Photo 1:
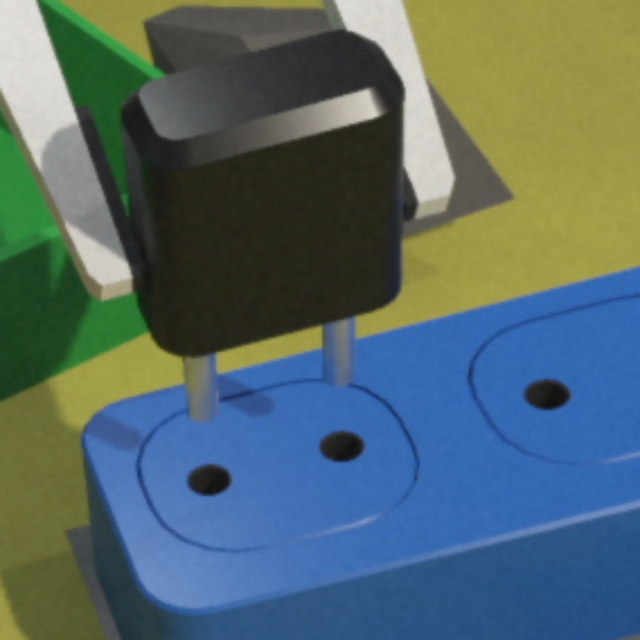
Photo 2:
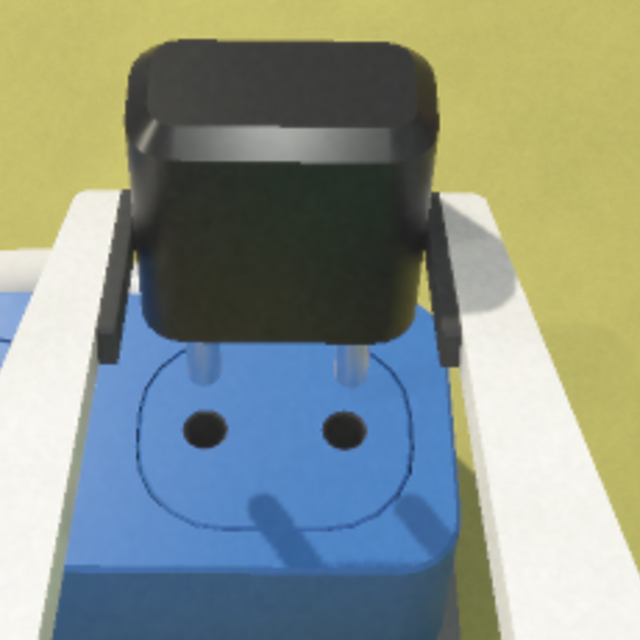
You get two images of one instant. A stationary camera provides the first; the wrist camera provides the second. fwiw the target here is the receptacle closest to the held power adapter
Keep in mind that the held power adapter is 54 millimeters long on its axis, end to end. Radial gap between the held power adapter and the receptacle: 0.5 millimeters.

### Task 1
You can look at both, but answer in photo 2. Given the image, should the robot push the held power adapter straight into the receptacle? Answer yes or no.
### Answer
Yes. It's lined up and straight, so slide it straight in.
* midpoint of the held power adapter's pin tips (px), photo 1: (270, 396)
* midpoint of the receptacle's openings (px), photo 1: (275, 463)
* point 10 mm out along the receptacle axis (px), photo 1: (273, 413)
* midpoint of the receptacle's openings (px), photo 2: (275, 430)
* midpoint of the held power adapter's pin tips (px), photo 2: (277, 375)
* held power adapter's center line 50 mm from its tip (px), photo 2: (281, 109)
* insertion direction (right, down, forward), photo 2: [0.00, 0.69, 0.73]
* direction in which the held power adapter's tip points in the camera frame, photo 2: [-0.01, 0.69, 0.73]
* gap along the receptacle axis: 13.5 mm
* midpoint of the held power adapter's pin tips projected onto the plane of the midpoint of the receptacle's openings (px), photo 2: (277, 430)
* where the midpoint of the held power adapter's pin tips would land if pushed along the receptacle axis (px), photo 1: (272, 463)
